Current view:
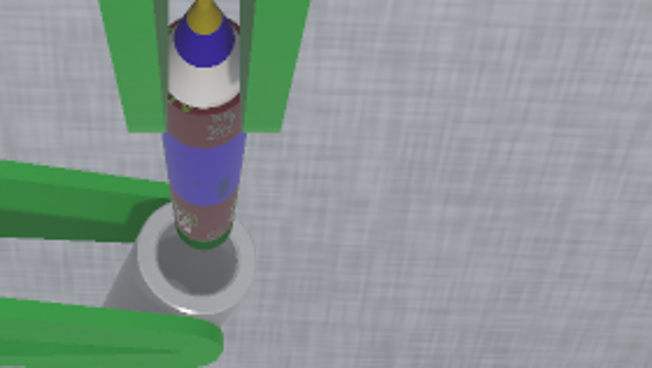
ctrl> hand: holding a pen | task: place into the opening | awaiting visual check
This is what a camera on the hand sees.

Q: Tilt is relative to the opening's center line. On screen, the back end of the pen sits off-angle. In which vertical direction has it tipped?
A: Down
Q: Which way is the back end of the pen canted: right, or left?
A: It's canted left.
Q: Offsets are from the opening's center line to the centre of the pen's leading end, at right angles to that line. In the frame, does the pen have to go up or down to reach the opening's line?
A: It has to go down in the frame.
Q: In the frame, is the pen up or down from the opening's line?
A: It's up from the line in the frame.
